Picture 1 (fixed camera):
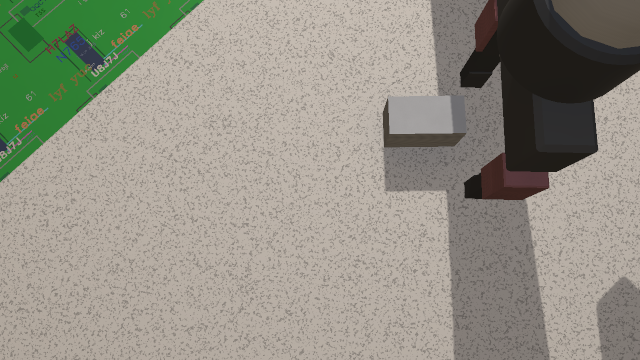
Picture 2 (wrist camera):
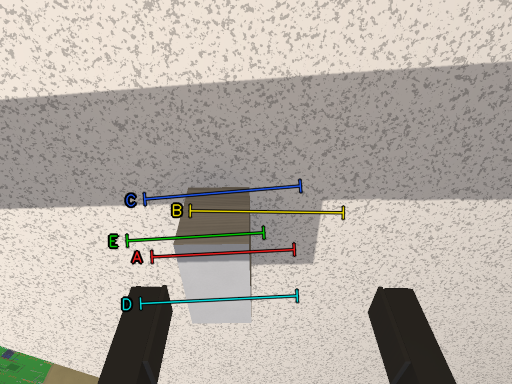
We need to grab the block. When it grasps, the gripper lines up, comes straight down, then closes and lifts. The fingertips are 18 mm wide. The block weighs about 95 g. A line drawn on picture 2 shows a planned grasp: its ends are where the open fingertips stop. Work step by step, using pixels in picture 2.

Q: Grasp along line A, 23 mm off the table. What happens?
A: Open fingertips: [151, 256] and [294, 249]
Way in: clear.
The fingers overlap it by 21 mm from their tips.
Width at the pads: 35 mm
Once gripped, the pads press on it head-on.
Weight: about 95 g
Center of mass: [220, 256], 4 mm horizontally from the middle of where it's gripped
The pads can hold that.
Answer: It's held firmly, and lifts cleanly.
